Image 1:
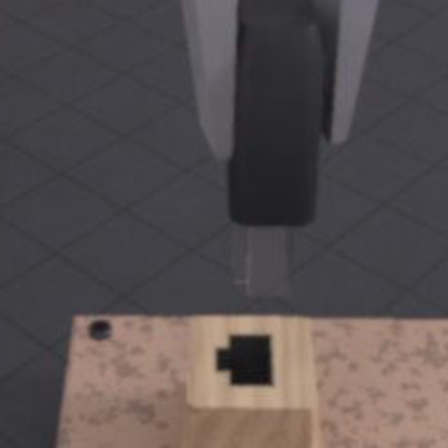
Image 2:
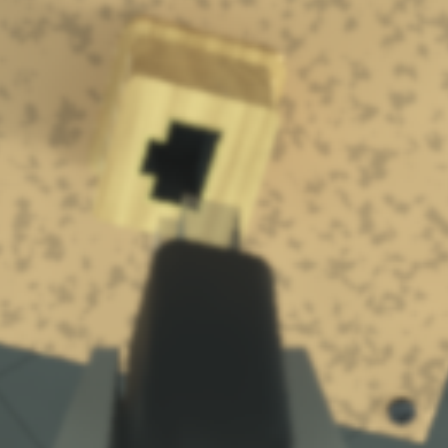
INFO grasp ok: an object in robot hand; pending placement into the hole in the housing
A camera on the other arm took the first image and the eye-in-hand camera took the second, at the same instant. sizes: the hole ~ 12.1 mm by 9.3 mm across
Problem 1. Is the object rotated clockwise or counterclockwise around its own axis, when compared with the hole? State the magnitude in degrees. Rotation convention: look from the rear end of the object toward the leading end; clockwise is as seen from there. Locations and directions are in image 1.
Counterclockwise, 1 degree

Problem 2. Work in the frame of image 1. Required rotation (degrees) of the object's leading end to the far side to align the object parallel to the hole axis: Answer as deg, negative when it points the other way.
0
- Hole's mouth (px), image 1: (250, 360)
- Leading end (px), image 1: (267, 273)
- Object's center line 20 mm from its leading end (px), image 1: (271, 169)
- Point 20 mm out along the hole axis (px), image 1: (253, 263)
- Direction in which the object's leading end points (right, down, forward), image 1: [-0.01, 0.91, 0.42]
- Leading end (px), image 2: (199, 242)
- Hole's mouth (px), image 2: (184, 165)
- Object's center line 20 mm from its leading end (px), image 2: (200, 339)
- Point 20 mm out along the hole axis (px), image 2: (182, 240)
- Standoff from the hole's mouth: 18.4 mm
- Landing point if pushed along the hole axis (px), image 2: (199, 173)
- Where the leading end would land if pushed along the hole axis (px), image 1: (264, 362)
